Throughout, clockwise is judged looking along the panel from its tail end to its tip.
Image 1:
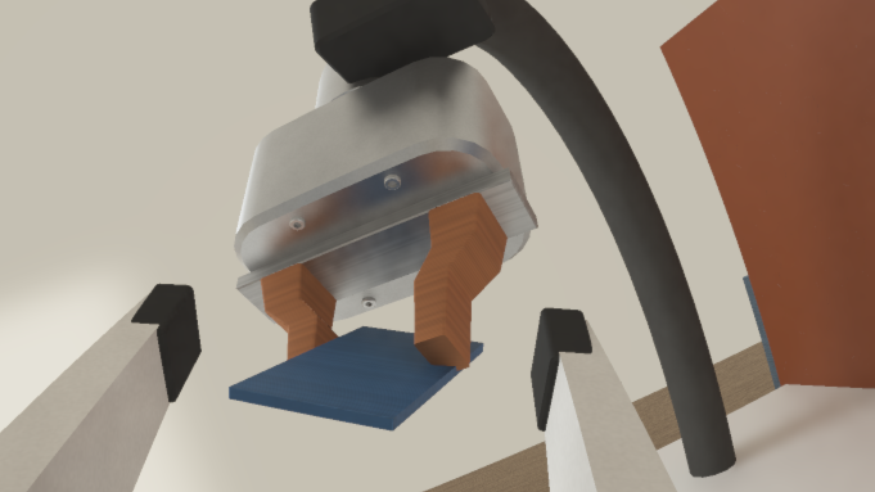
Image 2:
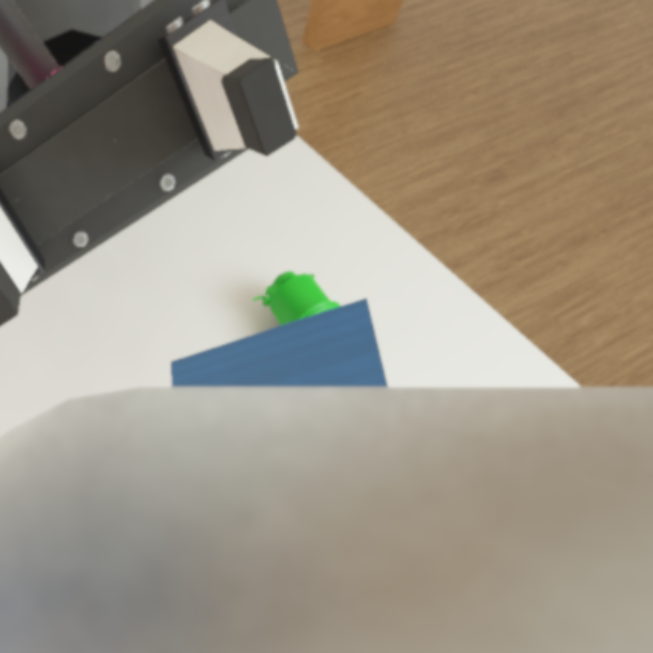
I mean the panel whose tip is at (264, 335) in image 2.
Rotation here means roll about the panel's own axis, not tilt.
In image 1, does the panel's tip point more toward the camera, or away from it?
toward

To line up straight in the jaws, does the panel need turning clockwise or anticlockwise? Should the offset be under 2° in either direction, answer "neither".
clockwise
